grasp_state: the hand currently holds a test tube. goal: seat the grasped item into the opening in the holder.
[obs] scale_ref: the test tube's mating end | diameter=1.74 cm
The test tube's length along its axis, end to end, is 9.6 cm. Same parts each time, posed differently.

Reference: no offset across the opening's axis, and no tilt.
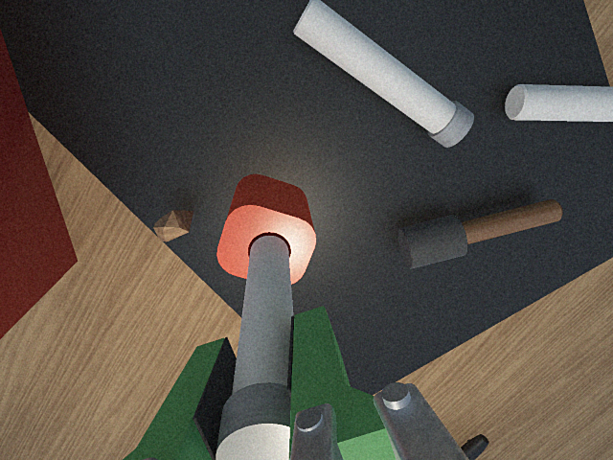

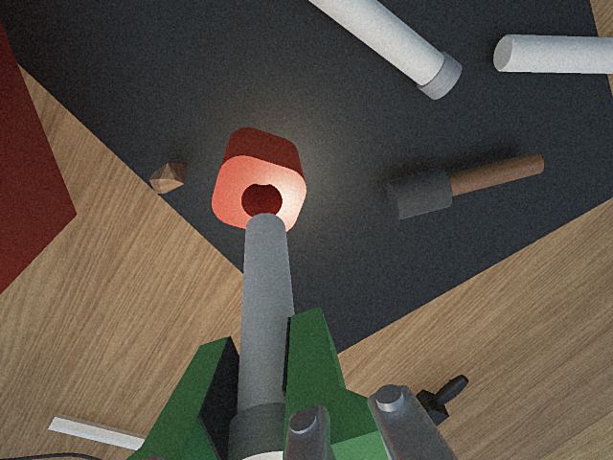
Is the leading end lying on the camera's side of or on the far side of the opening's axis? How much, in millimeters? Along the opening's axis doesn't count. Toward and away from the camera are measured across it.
far side, 3.7 mm
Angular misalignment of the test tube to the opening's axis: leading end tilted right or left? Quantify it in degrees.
left, 1 deg
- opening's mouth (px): (261, 201)

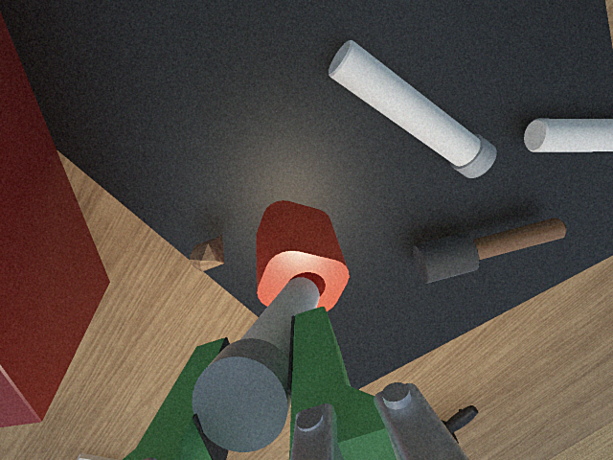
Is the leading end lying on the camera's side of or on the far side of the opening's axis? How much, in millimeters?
camera's side, 2.6 mm
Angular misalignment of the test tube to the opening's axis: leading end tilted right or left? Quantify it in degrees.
right, 10 deg
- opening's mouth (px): (305, 287)

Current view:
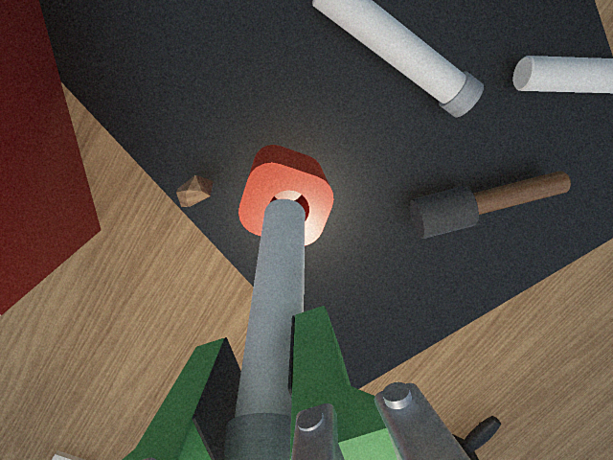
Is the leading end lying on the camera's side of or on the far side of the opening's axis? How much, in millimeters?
camera's side, 4.9 mm
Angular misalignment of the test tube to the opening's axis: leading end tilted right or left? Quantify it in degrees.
right, 5 deg
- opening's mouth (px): (288, 210)

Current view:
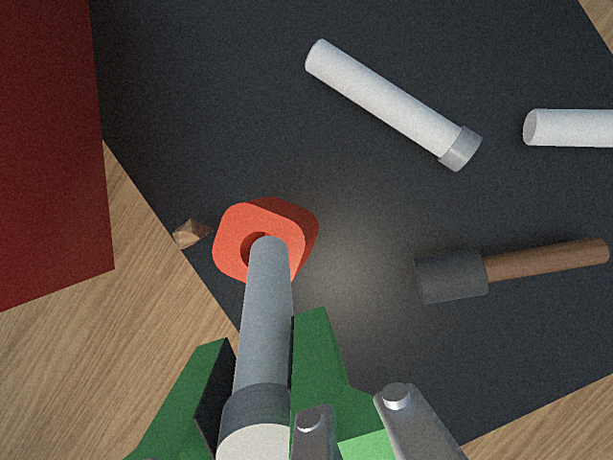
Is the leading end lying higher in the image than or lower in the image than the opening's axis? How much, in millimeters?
higher, 1.1 mm
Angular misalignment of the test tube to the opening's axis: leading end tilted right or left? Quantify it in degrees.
left, 14 deg
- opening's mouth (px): (260, 252)

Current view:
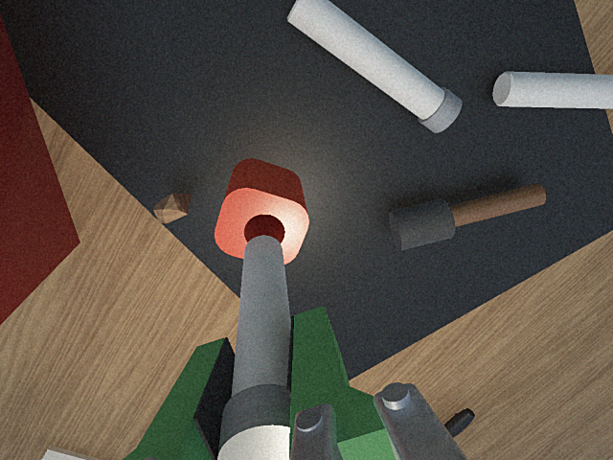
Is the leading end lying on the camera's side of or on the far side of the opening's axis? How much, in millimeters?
far side, 3.7 mm
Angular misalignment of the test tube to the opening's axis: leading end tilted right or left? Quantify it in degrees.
left, 1 deg
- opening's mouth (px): (264, 232)

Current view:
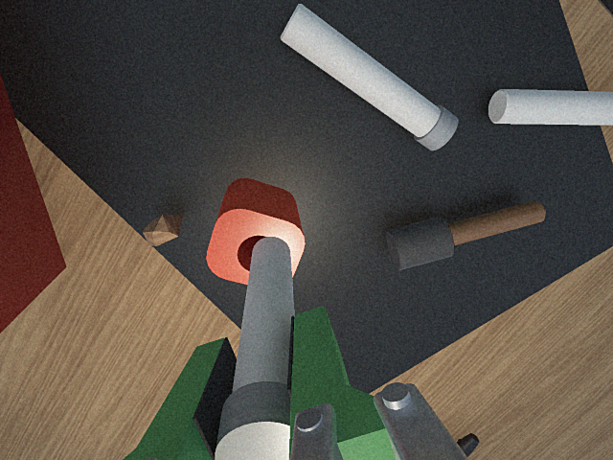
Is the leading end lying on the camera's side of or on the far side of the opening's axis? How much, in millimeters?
camera's side, 1.8 mm
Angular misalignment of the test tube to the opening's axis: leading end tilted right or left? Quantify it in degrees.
right, 2 deg
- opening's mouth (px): (258, 254)

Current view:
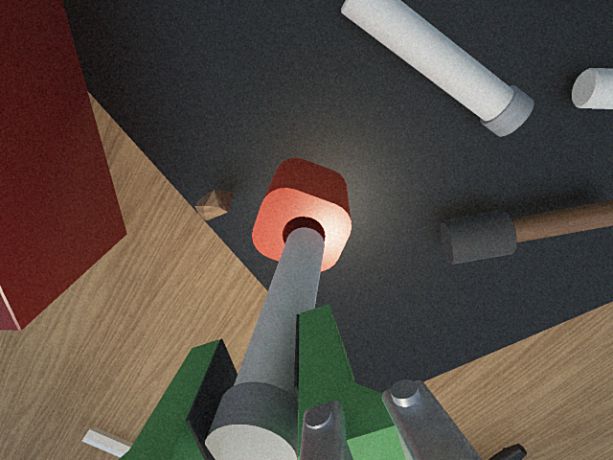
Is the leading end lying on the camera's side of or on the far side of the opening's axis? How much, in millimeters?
far side, 2.7 mm
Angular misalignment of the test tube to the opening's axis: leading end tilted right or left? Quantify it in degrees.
right, 4 deg
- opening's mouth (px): (303, 236)
